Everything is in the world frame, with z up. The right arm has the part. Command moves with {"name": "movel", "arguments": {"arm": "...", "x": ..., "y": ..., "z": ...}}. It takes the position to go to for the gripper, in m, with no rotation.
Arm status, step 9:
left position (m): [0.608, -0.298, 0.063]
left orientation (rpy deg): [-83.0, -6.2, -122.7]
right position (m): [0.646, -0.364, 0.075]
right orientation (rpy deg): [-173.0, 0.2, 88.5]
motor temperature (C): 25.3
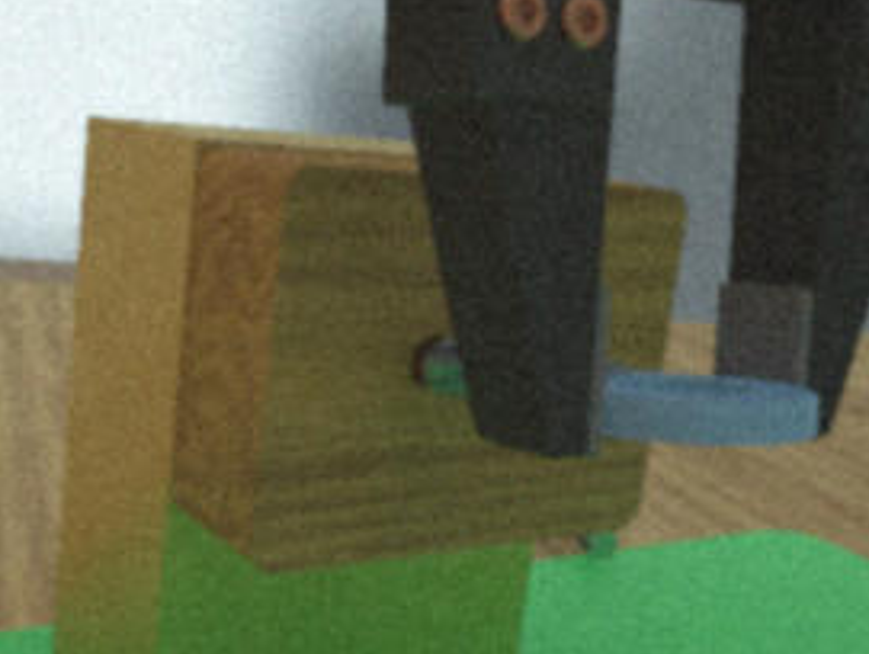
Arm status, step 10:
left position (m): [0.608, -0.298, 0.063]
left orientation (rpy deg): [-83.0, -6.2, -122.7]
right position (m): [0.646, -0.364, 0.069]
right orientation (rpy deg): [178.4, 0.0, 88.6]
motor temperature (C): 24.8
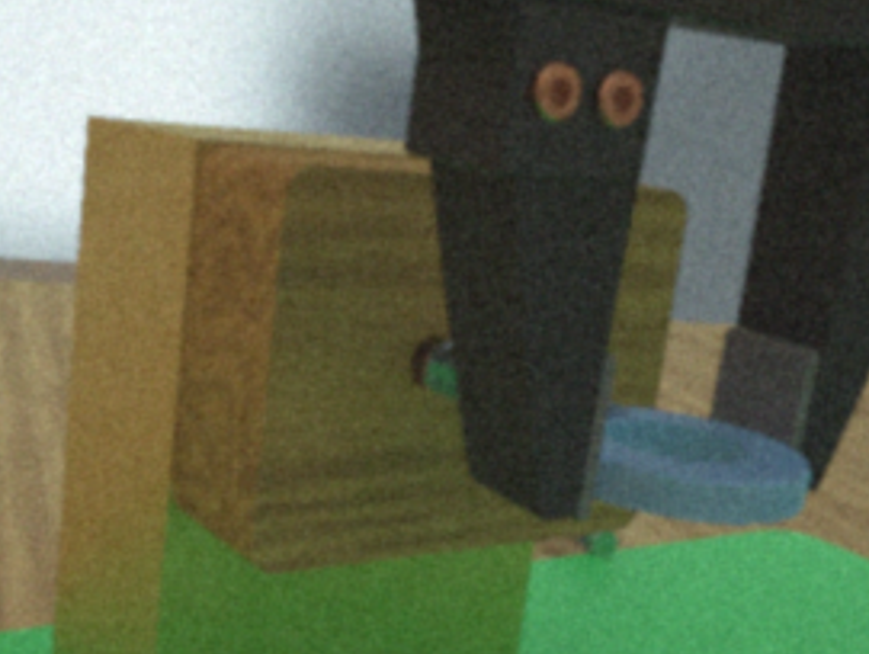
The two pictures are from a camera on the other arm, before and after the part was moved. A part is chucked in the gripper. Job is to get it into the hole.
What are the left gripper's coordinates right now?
[0.608, -0.298, 0.063]
